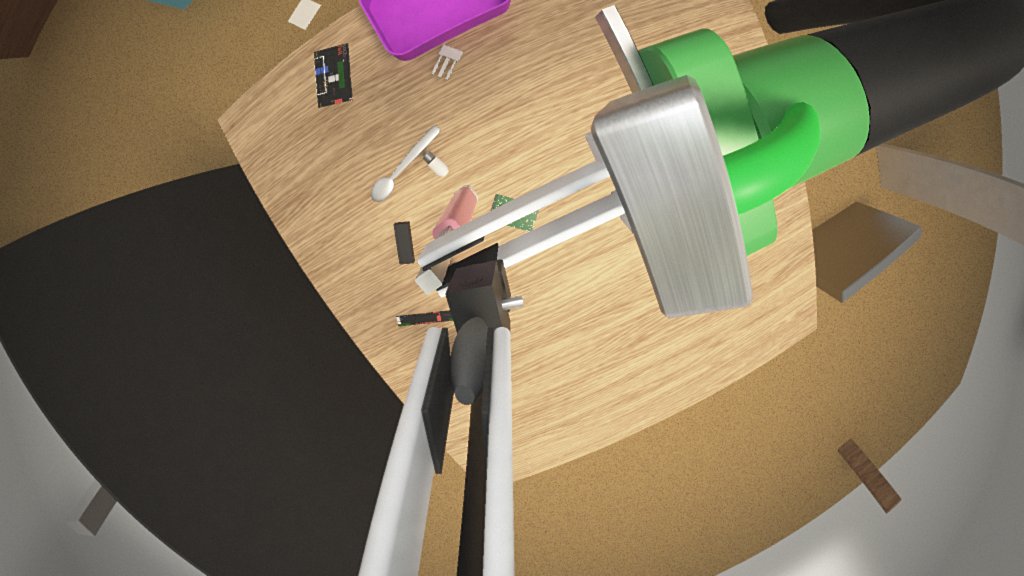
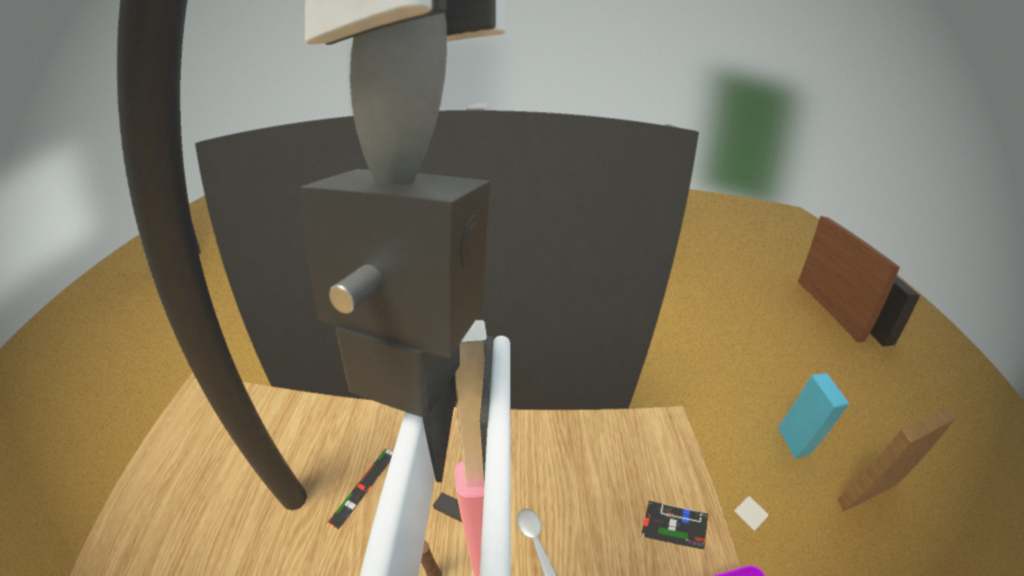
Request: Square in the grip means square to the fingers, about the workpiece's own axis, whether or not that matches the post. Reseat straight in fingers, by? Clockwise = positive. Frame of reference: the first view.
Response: +11.7°
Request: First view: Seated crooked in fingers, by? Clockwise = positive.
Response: -11.7°
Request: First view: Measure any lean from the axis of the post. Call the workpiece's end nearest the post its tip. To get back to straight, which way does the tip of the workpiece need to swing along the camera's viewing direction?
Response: Toward the camera
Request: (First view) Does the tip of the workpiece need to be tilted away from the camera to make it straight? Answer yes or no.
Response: no
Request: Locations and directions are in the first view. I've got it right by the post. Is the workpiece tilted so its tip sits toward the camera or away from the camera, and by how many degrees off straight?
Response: Tip away from the camera, 3.3°
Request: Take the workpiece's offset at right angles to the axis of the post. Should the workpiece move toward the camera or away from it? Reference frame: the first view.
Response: away
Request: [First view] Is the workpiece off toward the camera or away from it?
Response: toward
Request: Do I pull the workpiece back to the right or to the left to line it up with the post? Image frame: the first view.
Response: left
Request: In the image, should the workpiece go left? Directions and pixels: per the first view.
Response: Yes
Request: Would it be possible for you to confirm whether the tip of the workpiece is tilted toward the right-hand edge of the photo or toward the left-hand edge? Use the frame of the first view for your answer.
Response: It is tilted toward the right-hand edge.
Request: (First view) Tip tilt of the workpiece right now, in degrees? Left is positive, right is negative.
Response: -2.7°
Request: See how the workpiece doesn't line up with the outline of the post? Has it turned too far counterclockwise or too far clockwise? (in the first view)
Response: clockwise
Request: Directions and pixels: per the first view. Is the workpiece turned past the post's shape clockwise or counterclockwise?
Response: clockwise
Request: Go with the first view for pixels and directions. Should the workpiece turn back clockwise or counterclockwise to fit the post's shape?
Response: counterclockwise
